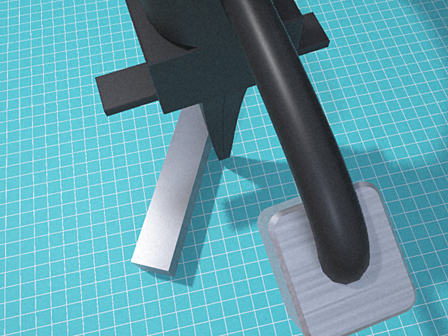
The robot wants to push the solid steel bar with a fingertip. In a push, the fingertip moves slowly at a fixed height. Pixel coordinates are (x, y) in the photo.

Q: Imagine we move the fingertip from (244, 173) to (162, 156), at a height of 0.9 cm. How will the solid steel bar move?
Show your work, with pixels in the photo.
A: In the photo, it goes mostly left.
The center of mass is at (179, 185).
The push's line passes above the center of mass.
Pushing left, above the center of mass, turns it counterclockwise.
Answer: It slides, and turns counterclockwise by about 35° (seen from above).
